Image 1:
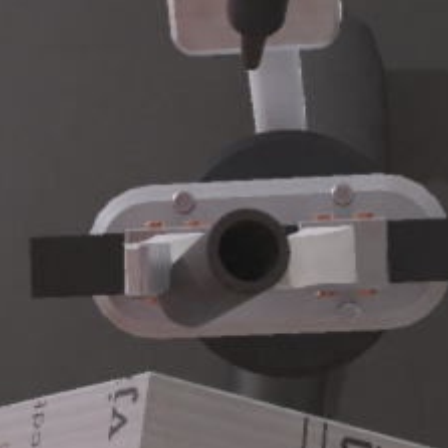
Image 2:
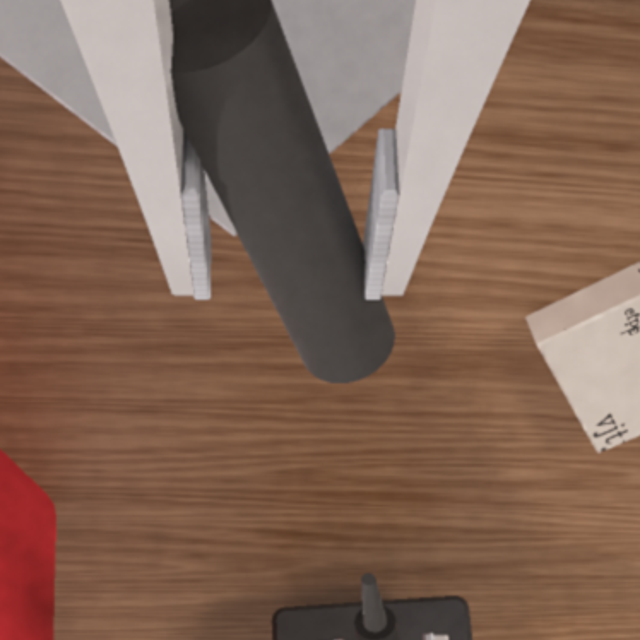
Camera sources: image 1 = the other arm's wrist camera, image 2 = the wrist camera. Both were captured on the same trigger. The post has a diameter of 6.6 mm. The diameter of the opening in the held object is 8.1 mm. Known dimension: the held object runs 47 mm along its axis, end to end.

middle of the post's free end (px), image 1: (251, 62)
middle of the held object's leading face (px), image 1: (249, 250)
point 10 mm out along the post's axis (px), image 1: (247, 101)
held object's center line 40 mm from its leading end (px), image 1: (198, 288)
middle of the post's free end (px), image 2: (368, 579)
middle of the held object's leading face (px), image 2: (348, 344)
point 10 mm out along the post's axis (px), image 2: (361, 536)
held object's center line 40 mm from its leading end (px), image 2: (233, 84)
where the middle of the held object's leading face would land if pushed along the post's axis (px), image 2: (373, 520)
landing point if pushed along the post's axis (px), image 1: (264, 146)

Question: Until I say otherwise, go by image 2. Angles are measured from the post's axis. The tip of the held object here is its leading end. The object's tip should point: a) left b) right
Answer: a

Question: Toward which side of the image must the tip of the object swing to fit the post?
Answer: Left

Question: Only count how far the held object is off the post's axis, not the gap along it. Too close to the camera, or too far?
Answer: Too far.

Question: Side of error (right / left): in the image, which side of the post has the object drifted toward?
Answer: Right

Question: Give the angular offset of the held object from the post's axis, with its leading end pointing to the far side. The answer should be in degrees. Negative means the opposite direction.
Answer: +9

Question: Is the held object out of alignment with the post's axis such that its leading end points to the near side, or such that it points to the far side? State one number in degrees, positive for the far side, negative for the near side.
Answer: +9
